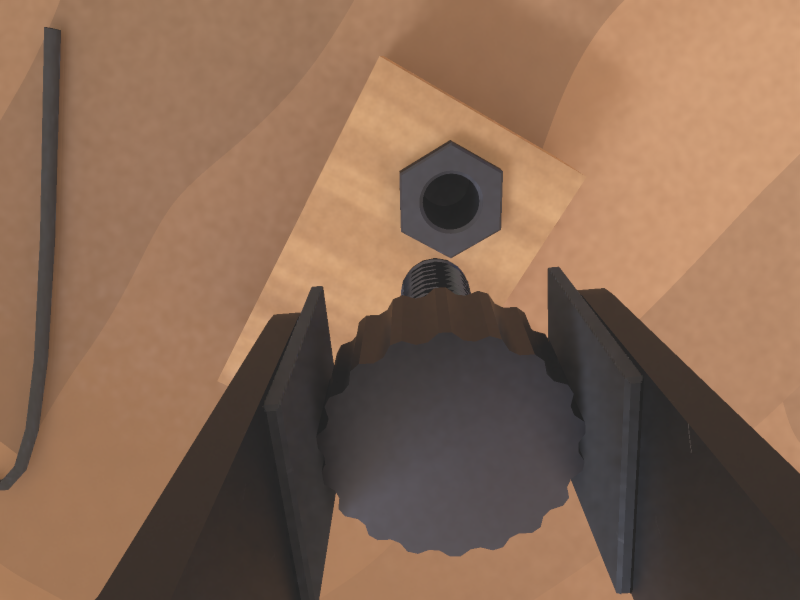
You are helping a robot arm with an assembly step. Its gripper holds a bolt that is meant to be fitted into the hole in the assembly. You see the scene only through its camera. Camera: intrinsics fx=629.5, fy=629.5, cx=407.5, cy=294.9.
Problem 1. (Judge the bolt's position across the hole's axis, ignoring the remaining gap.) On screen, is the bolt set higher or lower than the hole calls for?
lower
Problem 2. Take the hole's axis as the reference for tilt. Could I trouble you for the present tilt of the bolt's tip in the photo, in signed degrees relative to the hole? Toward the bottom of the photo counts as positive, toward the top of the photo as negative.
-2.0°
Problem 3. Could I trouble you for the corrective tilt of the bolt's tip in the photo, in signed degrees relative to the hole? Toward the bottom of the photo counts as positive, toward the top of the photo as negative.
+2.0°
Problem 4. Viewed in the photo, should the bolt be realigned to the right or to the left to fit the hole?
Right
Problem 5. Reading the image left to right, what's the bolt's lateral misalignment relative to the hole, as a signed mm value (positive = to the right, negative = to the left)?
-4 mm
